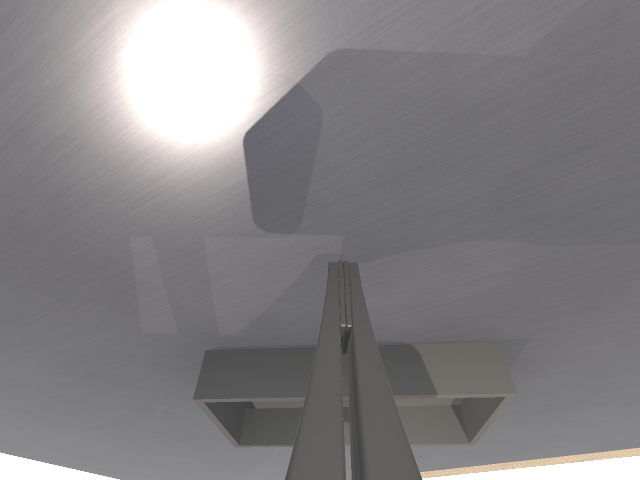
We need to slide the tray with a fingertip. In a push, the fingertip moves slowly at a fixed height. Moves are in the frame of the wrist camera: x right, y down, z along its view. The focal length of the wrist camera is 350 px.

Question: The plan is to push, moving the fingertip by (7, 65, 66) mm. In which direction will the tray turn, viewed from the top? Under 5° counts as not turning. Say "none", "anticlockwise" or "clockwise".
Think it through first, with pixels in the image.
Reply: The push goes from (341, 276) to (347, 386).
In the image, it goes mostly down.
The center of mass is at (350, 393). Projected to the push's height, it's at (350, 399).
The push's line passes through the center of mass.
Pushing down, through the center of mass, slides it with almost no turn.
Answer: none
